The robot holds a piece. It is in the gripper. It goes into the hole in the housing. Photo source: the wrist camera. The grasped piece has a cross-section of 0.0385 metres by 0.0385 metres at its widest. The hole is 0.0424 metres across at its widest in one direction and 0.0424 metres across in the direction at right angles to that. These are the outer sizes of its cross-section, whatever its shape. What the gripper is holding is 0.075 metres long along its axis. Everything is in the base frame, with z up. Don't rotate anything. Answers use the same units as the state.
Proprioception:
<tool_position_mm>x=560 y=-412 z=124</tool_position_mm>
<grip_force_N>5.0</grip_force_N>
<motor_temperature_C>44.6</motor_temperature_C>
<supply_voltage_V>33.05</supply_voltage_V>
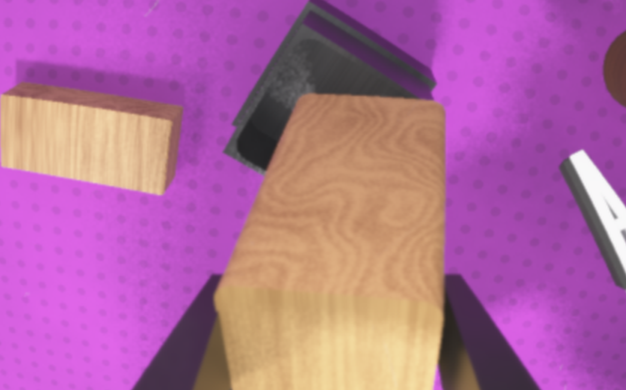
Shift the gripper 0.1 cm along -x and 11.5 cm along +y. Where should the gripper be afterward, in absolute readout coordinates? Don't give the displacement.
x=559 y=-297 z=124
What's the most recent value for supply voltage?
33.05 V
